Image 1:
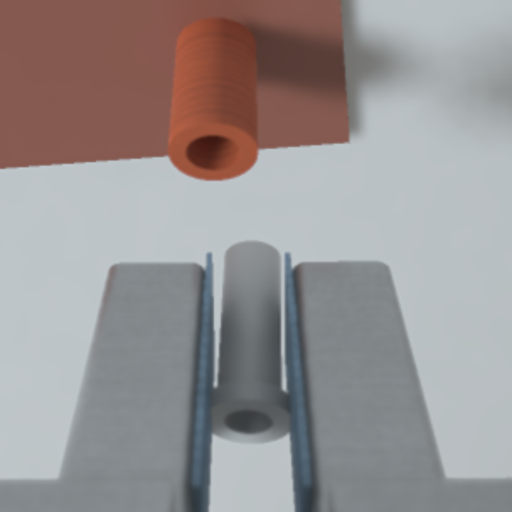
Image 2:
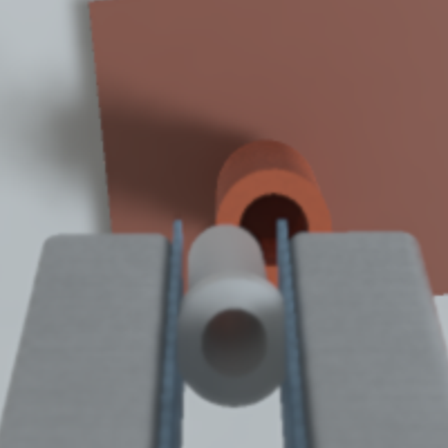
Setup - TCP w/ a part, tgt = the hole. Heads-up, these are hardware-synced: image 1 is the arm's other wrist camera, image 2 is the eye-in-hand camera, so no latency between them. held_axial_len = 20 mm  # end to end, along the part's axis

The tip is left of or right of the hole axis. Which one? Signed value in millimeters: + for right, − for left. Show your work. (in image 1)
Tip at (252, 258), hole at (213, 153)
Gap along the axis ≈ 16.4 mm
Pushed straight in, it lands at (251, 155)
Its miss has a component of 38.2 px right
Scale that way ≈ 6.87 px/mm
Offset = 38.2 / 6.87 = 5.6 mm
Final answer: 5.6
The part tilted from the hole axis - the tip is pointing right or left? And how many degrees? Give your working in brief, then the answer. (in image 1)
Tip at (252, 258)
20 mm back along its center line: (248, 418)
If it were straight, that would be at (254, 422)
The difference has a component of 6.3 px left
At about 8.98 px/mm, that's 6.3 / 8.98 = 0.7 mm
Its tail end leans asin(0.7 / 20) = 2° that way, so its tip points right
Final answer: 2 deg right
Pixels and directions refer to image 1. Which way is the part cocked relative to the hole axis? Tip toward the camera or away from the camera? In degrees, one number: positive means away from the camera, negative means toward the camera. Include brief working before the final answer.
If it were straight, the part would be seen about 58° from end-on
It's seen about 56° from end-on
Its tail end leans 58 - 56 = 2° toward the camera, so its tip points away from the camera
Final answer: 2
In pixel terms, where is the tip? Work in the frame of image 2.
(225, 263)
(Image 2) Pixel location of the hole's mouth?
(273, 229)
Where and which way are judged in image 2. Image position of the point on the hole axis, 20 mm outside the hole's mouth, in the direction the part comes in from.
(283, 279)
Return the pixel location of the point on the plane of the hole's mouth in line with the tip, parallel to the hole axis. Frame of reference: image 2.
(224, 225)
